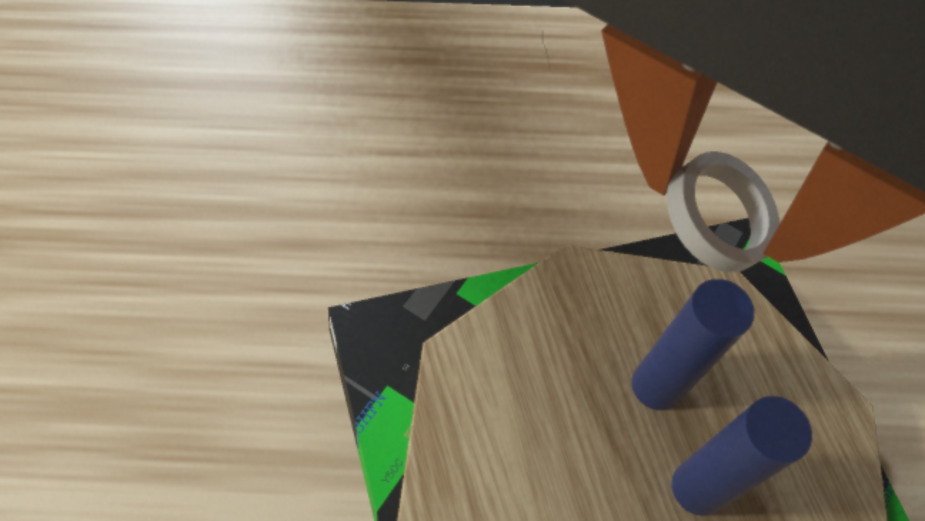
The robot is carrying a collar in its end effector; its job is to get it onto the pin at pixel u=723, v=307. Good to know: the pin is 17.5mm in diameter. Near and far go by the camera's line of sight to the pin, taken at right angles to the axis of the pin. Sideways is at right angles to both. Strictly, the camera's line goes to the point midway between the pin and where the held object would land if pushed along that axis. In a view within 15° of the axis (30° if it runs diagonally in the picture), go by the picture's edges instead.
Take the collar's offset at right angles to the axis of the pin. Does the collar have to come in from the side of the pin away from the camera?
Yes
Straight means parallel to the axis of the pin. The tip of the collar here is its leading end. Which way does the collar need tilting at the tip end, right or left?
Right
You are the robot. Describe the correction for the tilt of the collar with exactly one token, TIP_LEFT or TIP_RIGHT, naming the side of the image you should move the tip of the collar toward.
TIP_RIGHT
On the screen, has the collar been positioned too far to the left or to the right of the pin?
It has been positioned too far to the left.
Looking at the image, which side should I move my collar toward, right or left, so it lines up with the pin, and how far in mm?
Right, 16.3 mm
